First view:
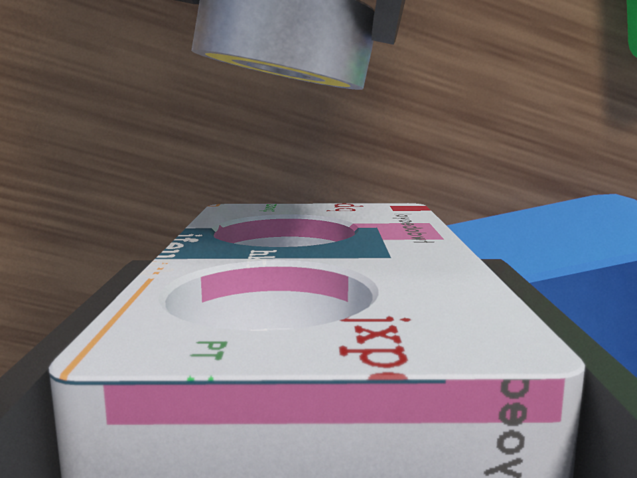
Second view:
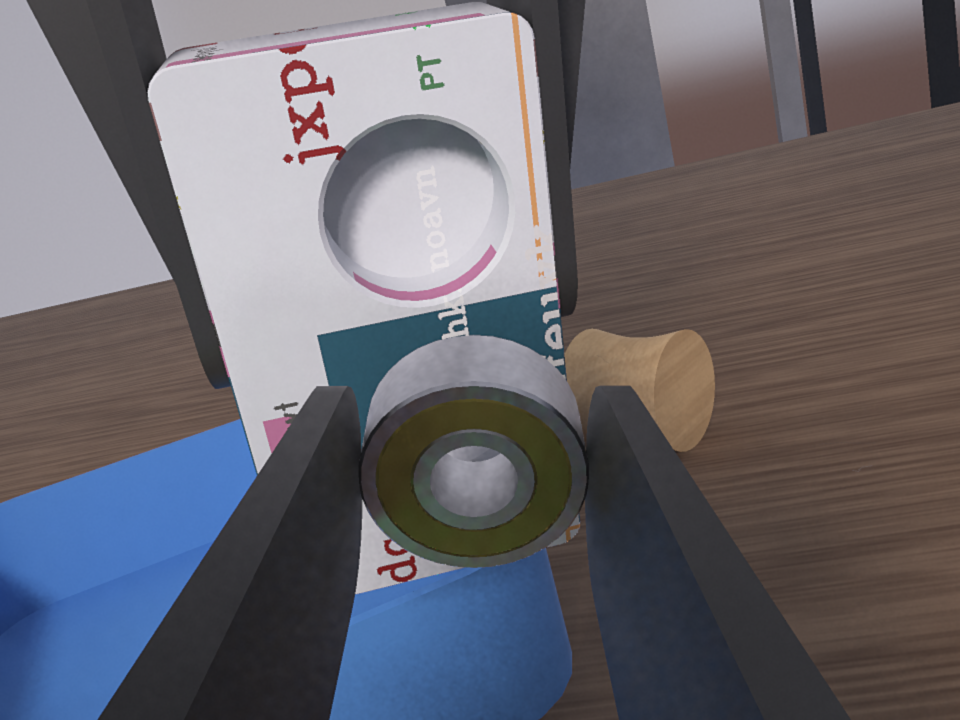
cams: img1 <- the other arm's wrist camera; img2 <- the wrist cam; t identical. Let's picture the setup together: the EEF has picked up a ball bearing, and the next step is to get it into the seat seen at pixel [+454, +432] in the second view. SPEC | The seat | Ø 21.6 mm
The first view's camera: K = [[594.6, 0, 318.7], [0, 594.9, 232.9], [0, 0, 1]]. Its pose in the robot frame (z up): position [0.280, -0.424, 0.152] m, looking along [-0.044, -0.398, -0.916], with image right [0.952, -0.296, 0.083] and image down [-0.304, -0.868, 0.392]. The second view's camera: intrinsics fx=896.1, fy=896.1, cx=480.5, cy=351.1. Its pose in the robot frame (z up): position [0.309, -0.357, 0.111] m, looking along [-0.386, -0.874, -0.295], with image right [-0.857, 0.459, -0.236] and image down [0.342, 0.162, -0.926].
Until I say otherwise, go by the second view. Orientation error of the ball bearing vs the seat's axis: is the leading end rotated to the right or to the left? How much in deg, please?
12.2° right
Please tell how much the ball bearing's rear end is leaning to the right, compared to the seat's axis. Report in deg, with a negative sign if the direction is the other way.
-12.2
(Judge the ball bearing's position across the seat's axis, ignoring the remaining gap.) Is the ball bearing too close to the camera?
Yes.
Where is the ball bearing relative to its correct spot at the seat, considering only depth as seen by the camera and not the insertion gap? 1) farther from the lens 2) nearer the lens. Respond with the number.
2
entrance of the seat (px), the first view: (284, 228)
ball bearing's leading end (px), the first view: (278, 70)
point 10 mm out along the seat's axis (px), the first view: (283, 163)
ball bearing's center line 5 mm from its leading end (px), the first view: (286, 28)
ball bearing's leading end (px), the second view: (473, 429)
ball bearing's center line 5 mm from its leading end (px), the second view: (473, 458)
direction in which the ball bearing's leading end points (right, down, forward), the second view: [-0.01, -0.48, 0.88]
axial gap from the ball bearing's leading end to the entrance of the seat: 22.9 mm
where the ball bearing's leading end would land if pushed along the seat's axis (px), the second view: (435, 336)
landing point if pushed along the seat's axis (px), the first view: (281, 251)
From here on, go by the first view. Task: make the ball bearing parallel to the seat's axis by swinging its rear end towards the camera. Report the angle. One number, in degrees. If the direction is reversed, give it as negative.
1.4
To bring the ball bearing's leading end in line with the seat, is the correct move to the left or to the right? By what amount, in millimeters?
0.5 mm right
